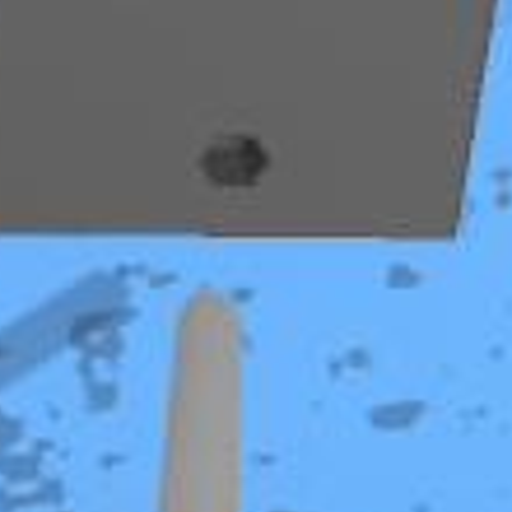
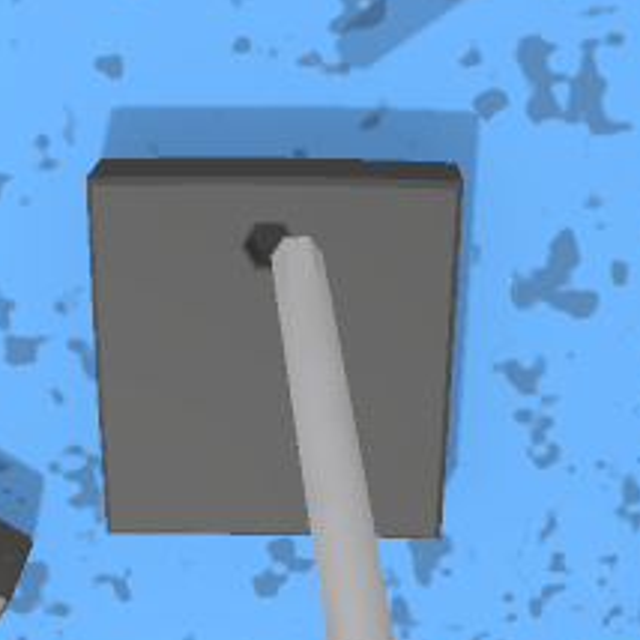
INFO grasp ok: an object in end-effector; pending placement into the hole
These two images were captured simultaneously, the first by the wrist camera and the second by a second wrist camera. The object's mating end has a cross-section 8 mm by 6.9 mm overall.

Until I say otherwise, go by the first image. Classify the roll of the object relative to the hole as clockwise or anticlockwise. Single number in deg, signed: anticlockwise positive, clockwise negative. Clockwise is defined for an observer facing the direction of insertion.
1

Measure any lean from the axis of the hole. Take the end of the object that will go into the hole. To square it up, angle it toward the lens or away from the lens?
Toward the lens

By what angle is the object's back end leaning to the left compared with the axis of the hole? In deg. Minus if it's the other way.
3

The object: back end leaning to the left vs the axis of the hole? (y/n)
Yes

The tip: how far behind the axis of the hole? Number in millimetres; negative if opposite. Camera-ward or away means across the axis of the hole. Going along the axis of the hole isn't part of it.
4.8

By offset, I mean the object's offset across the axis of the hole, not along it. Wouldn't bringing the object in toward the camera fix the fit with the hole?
Yes
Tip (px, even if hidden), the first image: [208, 317]
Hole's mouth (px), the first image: [234, 164]
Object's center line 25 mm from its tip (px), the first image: [205, 382]
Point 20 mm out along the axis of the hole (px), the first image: [251, 253]
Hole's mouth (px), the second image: [270, 246]
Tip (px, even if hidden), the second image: [296, 253]
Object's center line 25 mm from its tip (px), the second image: [313, 356]
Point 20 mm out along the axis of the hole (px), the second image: [263, 280]
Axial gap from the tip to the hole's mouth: 25.0 mm
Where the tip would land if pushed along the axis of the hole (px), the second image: [301, 212]
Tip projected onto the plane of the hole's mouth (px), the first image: [190, 203]
